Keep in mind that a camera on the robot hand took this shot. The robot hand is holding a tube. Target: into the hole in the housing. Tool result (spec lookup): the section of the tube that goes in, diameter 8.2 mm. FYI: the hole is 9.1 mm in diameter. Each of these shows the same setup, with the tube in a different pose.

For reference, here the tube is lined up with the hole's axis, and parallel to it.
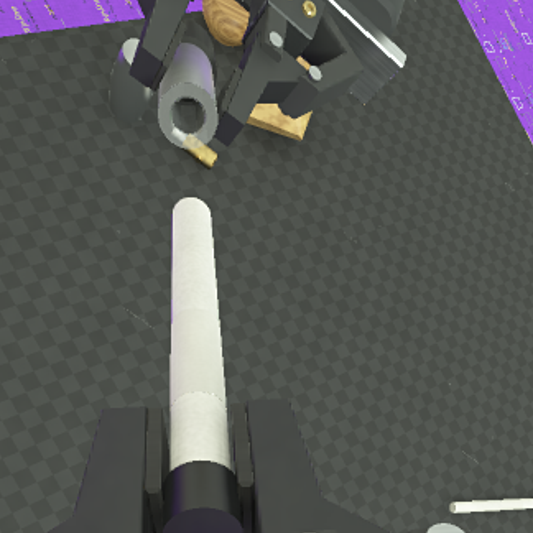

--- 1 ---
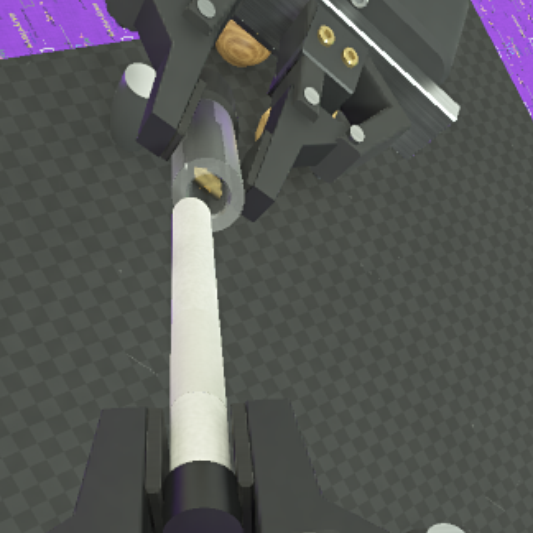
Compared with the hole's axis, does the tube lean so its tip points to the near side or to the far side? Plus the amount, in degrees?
0°

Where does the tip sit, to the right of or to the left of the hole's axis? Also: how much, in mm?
left, 3.9 mm

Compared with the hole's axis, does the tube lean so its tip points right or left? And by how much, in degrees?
0°
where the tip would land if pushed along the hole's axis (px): (190, 192)

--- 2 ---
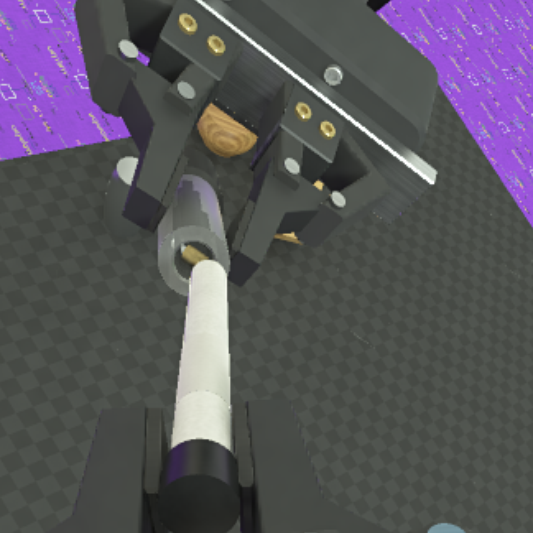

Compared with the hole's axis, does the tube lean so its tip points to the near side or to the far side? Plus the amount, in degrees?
far side, 5°

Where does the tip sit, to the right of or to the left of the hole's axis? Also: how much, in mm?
right, 2.9 mm

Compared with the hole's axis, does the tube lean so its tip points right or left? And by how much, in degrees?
right, 3°
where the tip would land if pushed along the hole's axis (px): (207, 271)

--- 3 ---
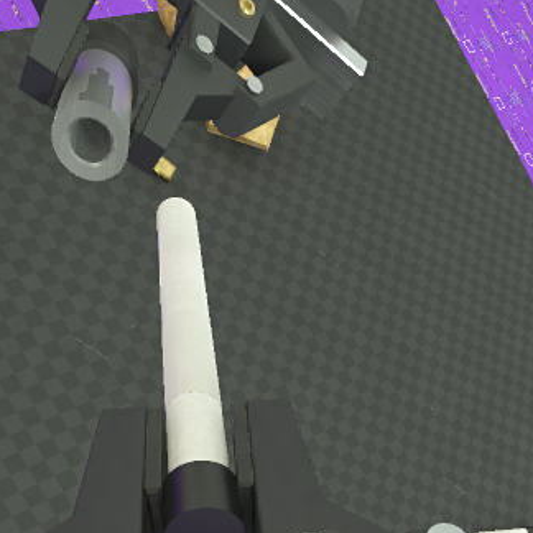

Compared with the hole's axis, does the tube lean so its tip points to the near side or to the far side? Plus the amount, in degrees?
0°

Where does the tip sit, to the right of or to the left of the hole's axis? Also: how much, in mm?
right, 19.0 mm

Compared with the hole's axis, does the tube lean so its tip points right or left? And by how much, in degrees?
left, 1°
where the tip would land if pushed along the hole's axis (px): (174, 177)

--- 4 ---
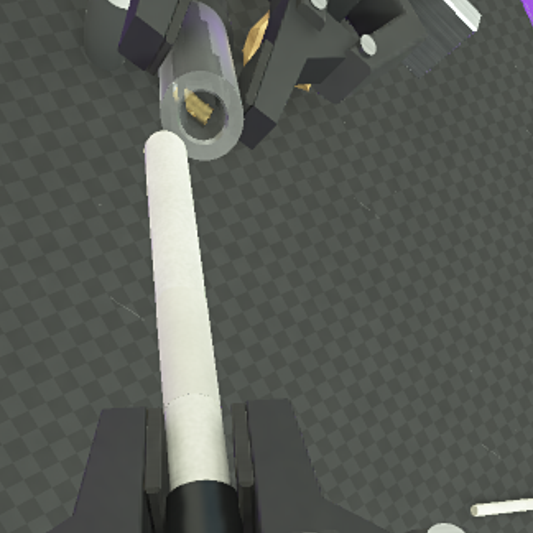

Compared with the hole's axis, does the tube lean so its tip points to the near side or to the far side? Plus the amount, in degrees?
near side, 6°

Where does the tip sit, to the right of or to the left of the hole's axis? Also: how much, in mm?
left, 7.9 mm

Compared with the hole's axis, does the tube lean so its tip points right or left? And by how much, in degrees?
left, 2°
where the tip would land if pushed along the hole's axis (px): (164, 137)

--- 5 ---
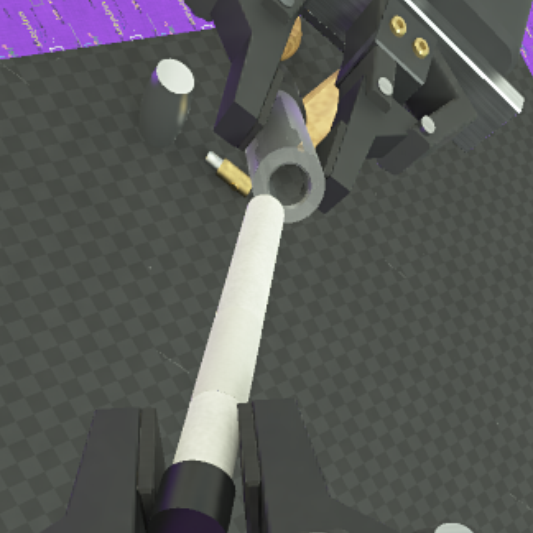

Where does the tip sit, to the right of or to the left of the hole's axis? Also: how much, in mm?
left, 6.3 mm

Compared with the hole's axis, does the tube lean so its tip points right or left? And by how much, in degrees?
right, 11°
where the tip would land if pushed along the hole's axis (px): (261, 190)

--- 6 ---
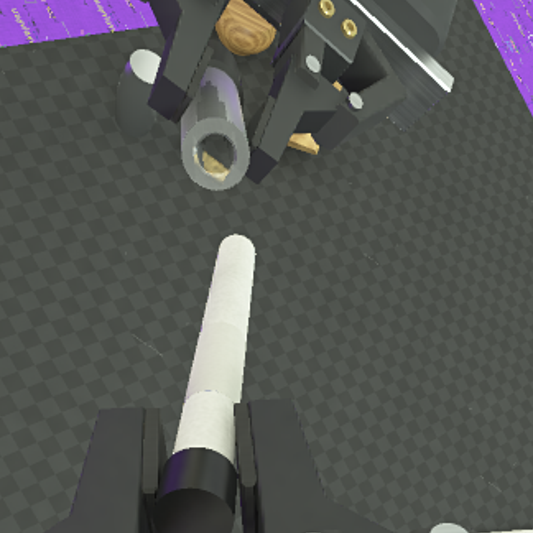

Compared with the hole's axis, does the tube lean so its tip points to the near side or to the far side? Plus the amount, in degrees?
far side, 7°

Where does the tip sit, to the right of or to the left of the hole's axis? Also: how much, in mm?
right, 2.3 mm

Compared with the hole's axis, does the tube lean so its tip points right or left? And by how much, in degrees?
right, 6°
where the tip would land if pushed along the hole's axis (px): (230, 197)

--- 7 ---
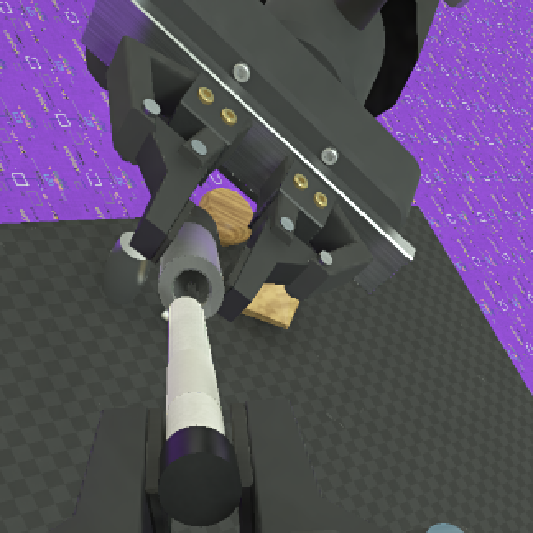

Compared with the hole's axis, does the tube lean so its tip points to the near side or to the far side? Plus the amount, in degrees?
far side, 4°

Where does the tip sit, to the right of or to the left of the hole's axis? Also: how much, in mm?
left, 1.5 mm

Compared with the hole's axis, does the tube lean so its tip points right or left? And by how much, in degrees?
left, 1°
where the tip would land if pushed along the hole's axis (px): (185, 297)
